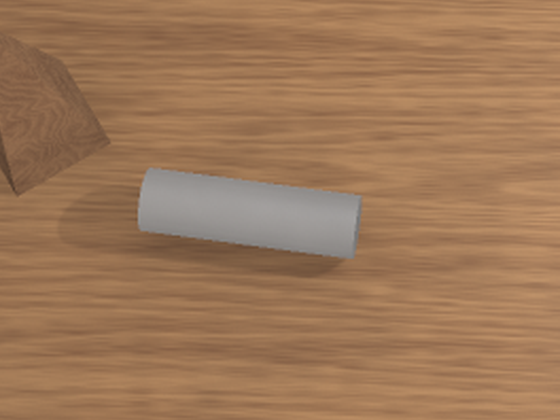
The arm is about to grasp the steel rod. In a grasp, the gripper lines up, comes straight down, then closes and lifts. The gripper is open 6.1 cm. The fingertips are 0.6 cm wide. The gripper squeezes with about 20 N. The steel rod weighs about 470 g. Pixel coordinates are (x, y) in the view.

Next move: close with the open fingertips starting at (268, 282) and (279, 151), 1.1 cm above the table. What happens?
It's held firmly, and lifts cleanly.
